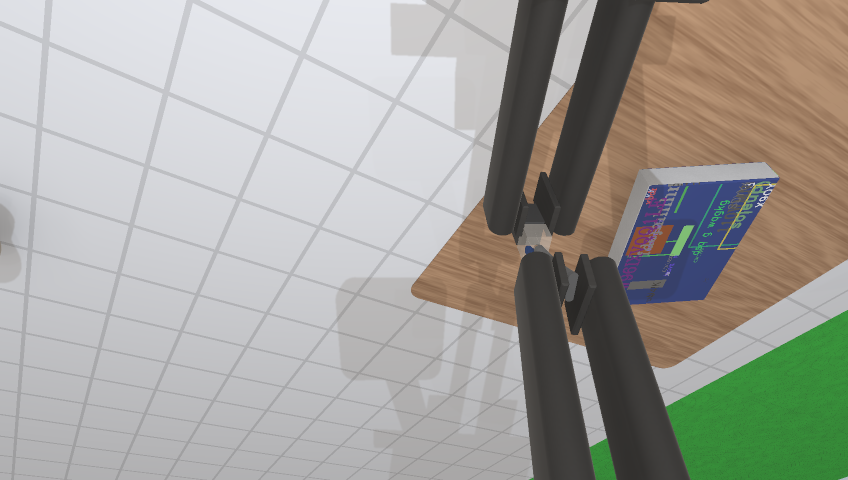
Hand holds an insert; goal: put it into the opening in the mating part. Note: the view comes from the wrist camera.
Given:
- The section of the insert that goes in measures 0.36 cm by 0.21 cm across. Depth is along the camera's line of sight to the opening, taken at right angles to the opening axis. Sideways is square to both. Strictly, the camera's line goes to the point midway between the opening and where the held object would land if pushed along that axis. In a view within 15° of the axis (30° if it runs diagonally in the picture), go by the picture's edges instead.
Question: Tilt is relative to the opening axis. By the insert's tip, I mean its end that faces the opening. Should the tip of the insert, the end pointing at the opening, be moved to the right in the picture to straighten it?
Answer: Yes
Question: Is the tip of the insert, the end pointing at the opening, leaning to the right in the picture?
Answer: No
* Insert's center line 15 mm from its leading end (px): (549, 268)
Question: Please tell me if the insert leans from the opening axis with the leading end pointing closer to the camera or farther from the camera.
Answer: Farther
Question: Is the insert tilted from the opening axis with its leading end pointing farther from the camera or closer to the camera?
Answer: Farther
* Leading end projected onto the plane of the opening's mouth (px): (526, 247)
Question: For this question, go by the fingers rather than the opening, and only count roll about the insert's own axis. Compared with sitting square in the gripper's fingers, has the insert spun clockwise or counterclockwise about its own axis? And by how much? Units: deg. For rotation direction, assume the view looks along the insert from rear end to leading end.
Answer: Unclear from this view: probably between 11 deg clockwise and 19 deg counterclockwise. A closer look or another angle would help.
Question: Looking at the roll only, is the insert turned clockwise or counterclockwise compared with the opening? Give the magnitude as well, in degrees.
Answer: Hard to tell from this view: probably between 18 deg clockwise and 13 deg counterclockwise. A closer look or another angle would help.
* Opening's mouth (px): (536, 248)
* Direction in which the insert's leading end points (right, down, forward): [-0.31, -0.41, 0.86]
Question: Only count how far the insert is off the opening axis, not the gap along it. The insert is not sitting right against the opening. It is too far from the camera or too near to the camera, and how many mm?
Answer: Too near to the camera, by 2.6 mm.
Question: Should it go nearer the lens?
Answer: No
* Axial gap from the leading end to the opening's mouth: 1.2 mm
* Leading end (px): (527, 249)
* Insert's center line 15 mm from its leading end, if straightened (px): (537, 276)
